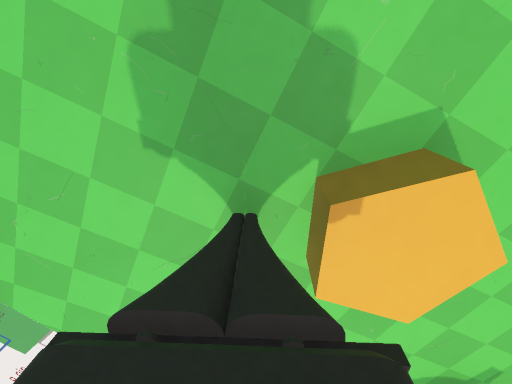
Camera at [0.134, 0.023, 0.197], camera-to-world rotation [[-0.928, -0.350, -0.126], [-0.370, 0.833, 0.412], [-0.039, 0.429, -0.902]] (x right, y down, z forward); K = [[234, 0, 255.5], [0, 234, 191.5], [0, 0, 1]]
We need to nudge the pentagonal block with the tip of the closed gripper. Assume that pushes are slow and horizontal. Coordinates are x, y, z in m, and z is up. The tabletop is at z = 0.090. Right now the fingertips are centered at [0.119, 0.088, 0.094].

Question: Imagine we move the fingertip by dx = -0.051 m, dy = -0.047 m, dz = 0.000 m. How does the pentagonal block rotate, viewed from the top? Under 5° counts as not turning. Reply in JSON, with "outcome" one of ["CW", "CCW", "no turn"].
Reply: {"outcome": "CW"}
